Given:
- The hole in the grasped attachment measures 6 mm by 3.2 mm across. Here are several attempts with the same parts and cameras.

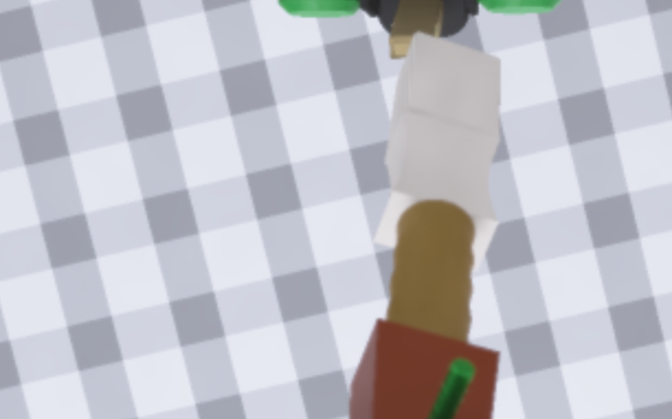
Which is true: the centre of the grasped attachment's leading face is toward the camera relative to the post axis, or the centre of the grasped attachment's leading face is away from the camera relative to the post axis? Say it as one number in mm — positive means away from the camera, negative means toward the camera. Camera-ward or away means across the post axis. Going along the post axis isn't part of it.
1

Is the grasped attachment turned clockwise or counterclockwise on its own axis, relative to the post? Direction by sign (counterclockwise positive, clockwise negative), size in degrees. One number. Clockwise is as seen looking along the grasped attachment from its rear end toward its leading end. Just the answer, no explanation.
-21.2
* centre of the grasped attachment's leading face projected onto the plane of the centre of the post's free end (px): (449, 64)

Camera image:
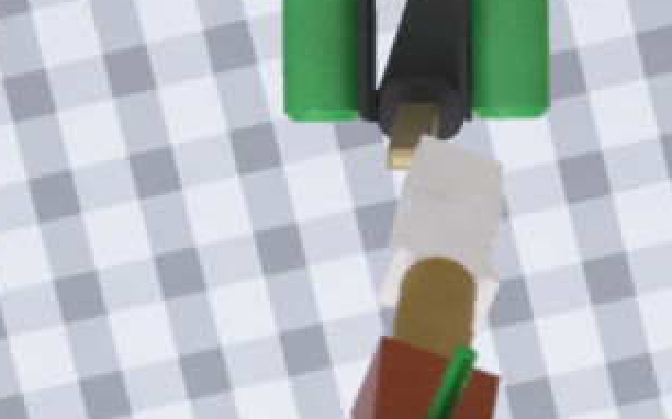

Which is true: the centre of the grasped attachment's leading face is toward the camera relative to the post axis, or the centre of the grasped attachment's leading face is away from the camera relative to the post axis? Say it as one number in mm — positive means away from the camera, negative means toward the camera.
-2

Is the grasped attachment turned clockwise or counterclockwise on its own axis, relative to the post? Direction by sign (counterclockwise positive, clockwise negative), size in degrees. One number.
-22.6
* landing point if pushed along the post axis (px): (455, 155)

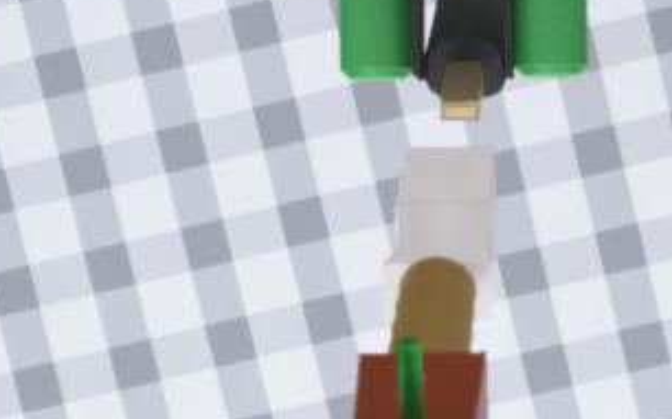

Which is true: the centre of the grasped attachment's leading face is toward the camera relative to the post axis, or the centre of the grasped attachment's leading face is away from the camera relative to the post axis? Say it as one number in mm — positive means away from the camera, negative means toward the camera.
0

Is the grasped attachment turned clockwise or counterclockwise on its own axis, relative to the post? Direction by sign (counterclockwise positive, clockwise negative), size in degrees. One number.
0.0
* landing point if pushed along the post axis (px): (459, 112)

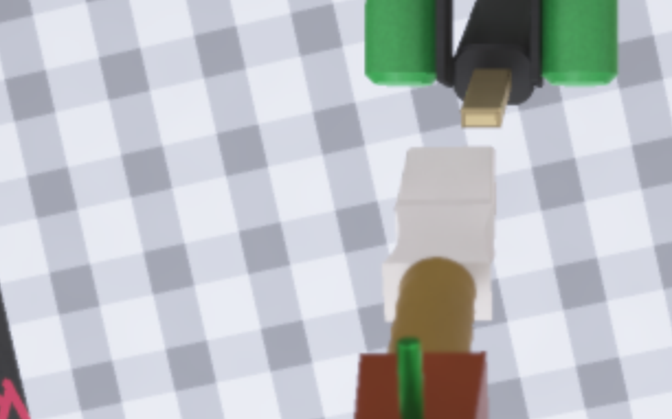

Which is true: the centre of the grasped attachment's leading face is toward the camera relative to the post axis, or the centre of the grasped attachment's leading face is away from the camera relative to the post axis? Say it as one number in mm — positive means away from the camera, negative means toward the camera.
1

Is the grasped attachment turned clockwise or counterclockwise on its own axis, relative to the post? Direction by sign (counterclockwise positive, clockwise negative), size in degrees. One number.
-0.1
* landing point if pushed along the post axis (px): (467, 124)
